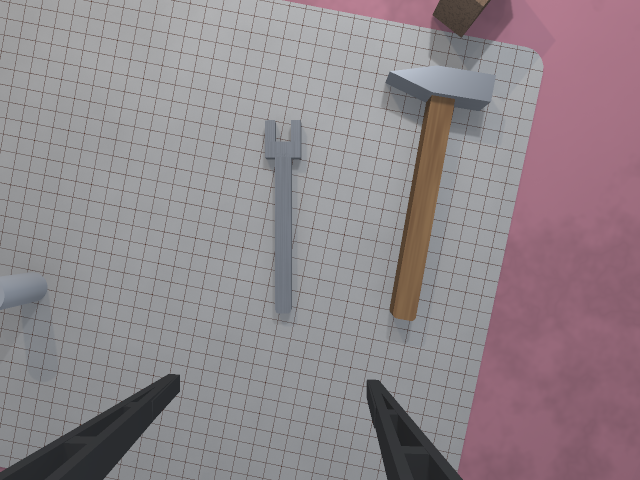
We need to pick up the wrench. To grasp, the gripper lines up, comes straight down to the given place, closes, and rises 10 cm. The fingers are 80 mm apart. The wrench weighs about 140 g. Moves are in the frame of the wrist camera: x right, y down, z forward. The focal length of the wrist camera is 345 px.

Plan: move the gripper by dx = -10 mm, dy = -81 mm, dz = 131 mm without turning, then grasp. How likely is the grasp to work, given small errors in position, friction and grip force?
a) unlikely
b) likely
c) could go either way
c

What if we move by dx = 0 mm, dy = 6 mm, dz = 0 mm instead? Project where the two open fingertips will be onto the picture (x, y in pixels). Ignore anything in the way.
(179, 397) and (366, 403)

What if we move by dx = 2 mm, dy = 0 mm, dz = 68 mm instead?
(227, 338) and (355, 341)

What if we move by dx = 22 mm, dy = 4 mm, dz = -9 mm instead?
(226, 400) and (424, 406)

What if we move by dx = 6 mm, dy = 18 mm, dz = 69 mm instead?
(233, 365) and (360, 369)

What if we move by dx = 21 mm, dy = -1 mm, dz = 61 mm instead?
(255, 339) and (387, 343)

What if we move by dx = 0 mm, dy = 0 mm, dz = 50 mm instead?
(215, 347) and (354, 350)

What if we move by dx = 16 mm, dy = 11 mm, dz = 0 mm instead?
(217, 408) and (404, 413)

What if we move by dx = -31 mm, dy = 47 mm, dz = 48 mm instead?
(159, 430) and (299, 434)
